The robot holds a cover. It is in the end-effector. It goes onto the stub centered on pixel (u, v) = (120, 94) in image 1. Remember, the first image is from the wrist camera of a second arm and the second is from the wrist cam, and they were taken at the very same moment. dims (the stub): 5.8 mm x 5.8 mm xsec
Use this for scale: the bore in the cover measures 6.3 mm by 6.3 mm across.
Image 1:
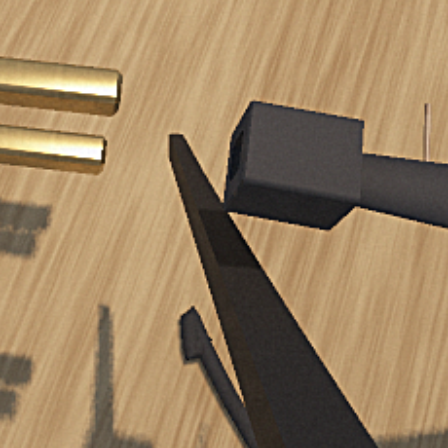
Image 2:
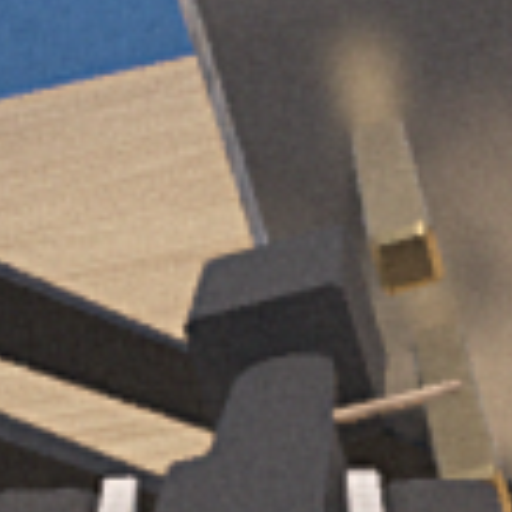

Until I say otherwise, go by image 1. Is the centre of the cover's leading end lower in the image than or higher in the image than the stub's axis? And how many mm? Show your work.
Leading end at (236, 156), stub at (120, 94)
Gap along the axis ≈ 16.5 mm
Pushed straight on, it lands at (117, 143)
Its miss has a component of 49.0 px down in the image
Scale that way ≈ 6.97 px/mm
Offset = 49.0 / 6.97 = 7.0 mm
Final answer: Lower, 7.0 mm

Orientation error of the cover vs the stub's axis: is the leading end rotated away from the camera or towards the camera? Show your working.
Leading end at (236, 156)
20 mm back along its center line: (382, 183)
If it were straight, that would be at (381, 173)
The difference has a component of 2.0 px towards the camera
At about 2.77 px/mm, that's 2.0 / 2.77 = 0.7 mm
Its tail end leans asin(0.7 / 20) = 2° that way, so its leading end points away from the camera
Final answer: Away

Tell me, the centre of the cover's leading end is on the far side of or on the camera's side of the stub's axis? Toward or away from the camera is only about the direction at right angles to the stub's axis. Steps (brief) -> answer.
Image 1: leading end at (236, 156), stub at (120, 94)
Image 2: leading end at (295, 311), stub at (407, 261)
Let g be the gap along the axis, d the offset away from image 1's camera, and s the offset downward in image 1
s ≈ 7.0 mm
In image 1 it looks 16.9 mm out along the axis: 1.0 g - 0.06 d = 16.9
In image 2 it looks 1.9 mm out along the axis: 0.3 g + 0.84 d + 0.46 s = 1.9
Solving: g = 16.5 mm, d = -7.4 mm
Final answer: Camera's side

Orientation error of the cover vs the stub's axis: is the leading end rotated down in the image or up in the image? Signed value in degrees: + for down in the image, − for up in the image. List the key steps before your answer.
Leading end at (236, 156)
20 mm back along its center line: (382, 183)
If it were straight, that would be at (381, 173)
The difference has a component of 10.1 px down in the image
At about 7.28 px/mm, that's 10.1 / 7.28 = 1.4 mm
Its tail end leans asin(1.4 / 20) = 4° that way, so its leading end points up in the image
Final answer: -4

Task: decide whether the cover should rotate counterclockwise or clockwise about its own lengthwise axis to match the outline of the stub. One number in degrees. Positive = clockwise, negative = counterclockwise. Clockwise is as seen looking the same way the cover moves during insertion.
0
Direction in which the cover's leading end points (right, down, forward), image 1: [-0.98, -0.19, 0.08]
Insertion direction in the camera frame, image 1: [-0.99, -0.12, 0.05]
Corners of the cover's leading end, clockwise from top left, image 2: (200, 260), (347, 221), (389, 362), (243, 399)
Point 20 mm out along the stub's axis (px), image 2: (424, 334)
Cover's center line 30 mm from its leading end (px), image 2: (269, 456)
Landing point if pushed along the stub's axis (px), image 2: (292, 253)

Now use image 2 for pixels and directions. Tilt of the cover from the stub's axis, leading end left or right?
Right

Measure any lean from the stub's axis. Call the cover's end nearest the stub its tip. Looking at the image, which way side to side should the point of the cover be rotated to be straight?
Left
